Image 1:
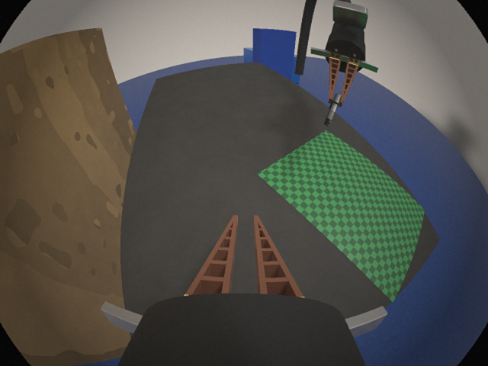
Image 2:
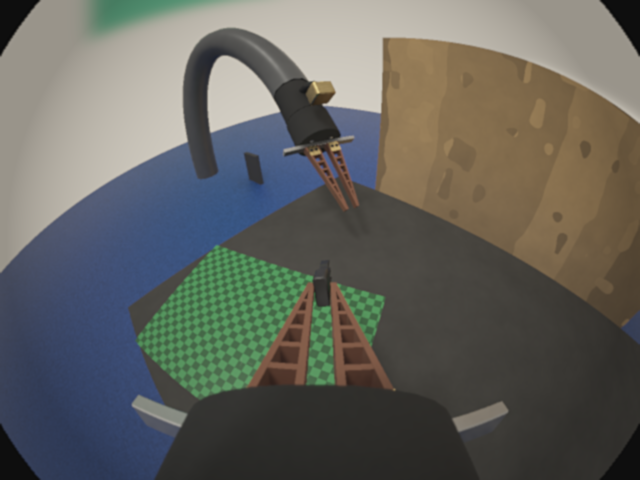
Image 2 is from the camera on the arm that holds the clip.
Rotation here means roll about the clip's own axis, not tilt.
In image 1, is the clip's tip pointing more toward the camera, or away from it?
toward
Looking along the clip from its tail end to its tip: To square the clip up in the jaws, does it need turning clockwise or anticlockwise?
clockwise
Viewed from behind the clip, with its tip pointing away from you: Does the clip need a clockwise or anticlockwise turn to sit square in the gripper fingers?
clockwise
